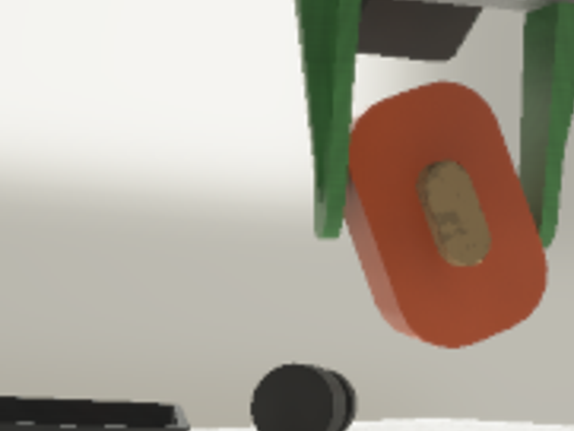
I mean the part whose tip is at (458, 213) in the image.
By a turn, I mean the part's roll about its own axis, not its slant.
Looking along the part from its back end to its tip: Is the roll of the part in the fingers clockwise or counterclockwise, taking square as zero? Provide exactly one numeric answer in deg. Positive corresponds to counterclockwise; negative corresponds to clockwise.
-23.4
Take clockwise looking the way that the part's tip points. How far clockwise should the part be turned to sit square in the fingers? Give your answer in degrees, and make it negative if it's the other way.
-23.4
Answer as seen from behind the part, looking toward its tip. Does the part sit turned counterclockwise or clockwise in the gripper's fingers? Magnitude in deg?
clockwise, 23.4°
